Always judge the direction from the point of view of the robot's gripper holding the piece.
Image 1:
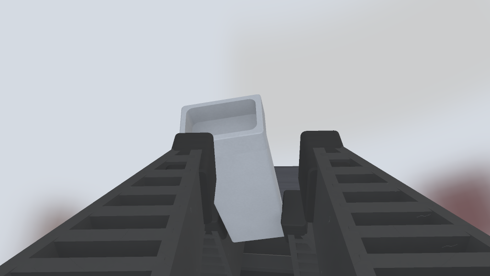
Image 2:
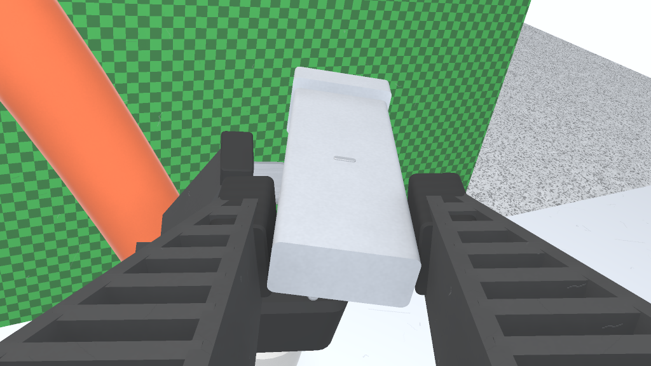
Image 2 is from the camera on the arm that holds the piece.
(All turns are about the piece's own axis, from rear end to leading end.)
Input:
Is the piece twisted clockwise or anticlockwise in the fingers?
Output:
Clockwise
